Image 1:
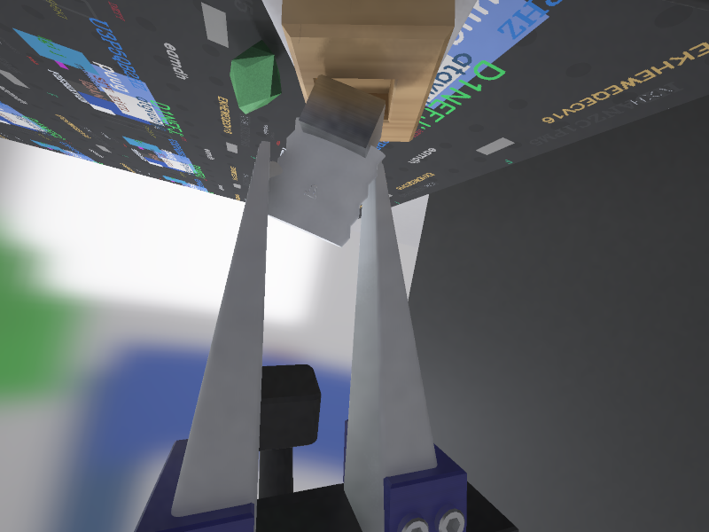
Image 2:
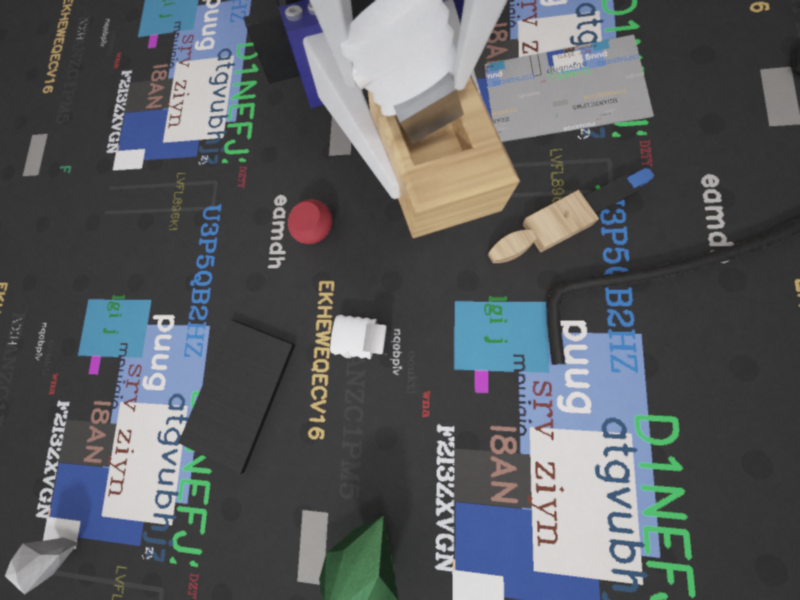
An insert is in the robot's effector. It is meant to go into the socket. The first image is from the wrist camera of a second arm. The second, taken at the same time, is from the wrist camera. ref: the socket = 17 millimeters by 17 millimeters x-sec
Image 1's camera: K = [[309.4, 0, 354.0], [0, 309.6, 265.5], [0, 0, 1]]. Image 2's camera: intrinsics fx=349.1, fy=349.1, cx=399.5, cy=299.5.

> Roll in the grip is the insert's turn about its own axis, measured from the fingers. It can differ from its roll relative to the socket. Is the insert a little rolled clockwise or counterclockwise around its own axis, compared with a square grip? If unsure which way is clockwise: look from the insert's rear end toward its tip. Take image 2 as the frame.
counterclockwise
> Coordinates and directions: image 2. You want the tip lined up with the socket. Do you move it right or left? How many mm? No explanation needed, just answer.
2.1 mm right
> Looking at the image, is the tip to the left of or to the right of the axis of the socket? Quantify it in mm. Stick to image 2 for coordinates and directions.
2.1 mm left
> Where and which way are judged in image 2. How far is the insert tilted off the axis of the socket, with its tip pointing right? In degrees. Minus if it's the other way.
19
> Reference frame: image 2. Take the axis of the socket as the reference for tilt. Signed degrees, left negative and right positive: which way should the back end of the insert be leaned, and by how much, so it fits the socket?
+19°
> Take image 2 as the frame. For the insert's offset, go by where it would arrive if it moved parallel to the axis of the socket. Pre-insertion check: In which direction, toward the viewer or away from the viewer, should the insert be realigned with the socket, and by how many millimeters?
Toward the viewer, 3.8 mm
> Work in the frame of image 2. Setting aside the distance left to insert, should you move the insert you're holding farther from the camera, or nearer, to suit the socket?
Nearer
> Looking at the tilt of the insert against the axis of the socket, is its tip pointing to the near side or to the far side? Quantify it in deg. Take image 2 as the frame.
10° to the far side
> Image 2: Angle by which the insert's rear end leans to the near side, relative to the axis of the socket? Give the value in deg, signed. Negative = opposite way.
10
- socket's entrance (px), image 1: [355, 103]
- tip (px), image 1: [354, 106]
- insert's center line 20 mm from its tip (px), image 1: [318, 186]
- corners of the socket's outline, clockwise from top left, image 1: [315, 79], [395, 80], [388, 121], [324, 120]
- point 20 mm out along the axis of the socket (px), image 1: [353, 184]
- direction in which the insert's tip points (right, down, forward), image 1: [0.40, -0.92, 0.03]
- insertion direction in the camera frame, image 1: [0.03, -1.00, 0.05]
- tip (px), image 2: [428, 108]
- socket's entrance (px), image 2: [433, 129]
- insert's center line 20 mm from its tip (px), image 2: [404, 52]
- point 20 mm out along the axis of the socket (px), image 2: [442, 66]
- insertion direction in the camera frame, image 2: [-0.01, 0.23, 0.97]
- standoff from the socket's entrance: 3.4 mm
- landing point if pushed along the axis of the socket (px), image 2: [427, 117]
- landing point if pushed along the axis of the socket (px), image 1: [354, 92]
